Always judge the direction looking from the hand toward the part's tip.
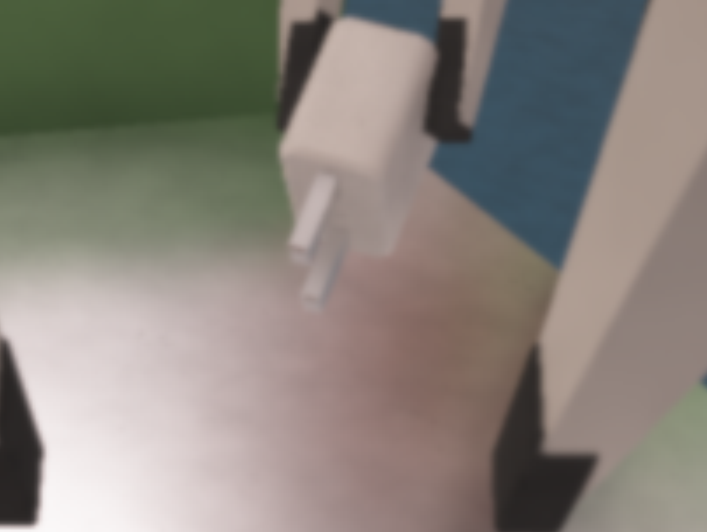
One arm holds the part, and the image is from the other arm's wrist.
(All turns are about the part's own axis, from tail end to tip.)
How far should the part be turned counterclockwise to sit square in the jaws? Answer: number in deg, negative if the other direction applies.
-16
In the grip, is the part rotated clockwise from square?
No
